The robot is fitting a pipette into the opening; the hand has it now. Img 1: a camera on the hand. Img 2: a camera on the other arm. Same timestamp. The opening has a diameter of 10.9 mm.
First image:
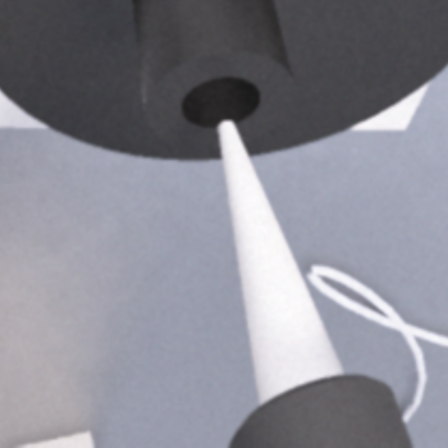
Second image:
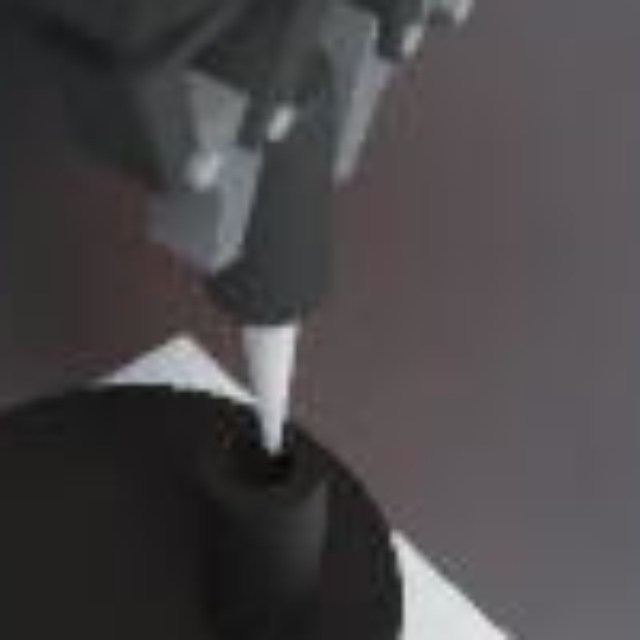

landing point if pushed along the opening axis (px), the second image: x=272, y=468
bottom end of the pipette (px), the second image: x=272, y=446
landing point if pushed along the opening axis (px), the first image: x=219, y=92
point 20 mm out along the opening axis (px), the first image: x=243, y=230

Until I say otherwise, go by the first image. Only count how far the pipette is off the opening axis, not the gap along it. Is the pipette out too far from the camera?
No

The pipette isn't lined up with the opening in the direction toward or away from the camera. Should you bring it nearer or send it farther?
Farther
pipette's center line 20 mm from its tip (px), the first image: x=263, y=255
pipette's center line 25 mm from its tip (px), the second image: x=270, y=347
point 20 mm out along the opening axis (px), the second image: x=260, y=379
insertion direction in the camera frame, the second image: [-0.02, 0.66, 0.75]
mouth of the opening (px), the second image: x=260, y=462
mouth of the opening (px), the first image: x=221, y=103
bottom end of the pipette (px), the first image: x=225, y=126

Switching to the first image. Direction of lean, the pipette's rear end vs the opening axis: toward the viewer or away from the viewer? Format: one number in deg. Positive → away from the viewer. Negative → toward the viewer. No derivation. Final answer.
-2

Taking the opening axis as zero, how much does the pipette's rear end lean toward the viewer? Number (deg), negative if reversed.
2
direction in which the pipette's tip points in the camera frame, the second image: [0.00, 0.59, 0.81]
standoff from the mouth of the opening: 6 mm
